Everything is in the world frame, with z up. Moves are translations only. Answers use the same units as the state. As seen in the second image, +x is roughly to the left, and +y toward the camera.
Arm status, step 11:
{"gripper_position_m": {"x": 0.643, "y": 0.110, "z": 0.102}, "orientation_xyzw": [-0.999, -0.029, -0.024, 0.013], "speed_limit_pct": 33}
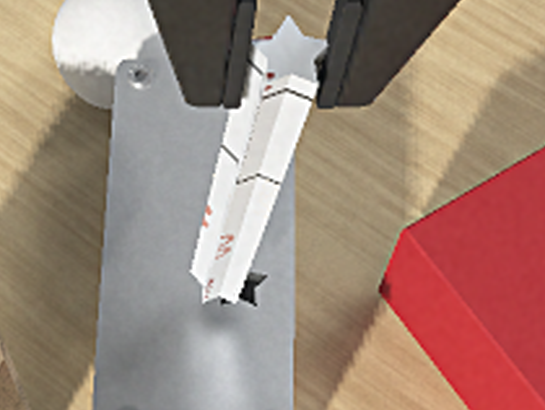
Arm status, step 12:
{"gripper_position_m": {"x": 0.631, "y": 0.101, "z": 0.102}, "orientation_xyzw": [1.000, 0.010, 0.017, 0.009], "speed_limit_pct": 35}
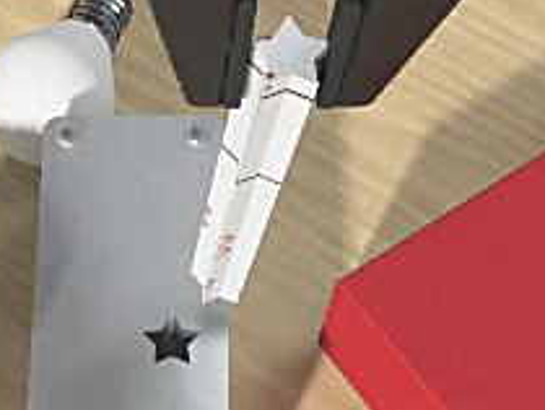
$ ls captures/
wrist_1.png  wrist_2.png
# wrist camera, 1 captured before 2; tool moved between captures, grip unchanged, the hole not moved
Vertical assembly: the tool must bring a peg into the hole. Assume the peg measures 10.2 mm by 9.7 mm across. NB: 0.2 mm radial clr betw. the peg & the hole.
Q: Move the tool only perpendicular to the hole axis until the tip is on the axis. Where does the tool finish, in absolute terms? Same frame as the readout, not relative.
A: {"x": 0.640, "y": 0.109, "z": 0.102}

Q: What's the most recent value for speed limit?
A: 35%

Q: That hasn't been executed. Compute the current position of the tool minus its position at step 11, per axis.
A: {"x": -0.012, "y": -0.009, "z": 0.000}

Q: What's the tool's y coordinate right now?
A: 0.101 m

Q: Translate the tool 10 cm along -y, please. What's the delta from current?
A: {"x": 0.000, "y": -0.100, "z": 0.000}
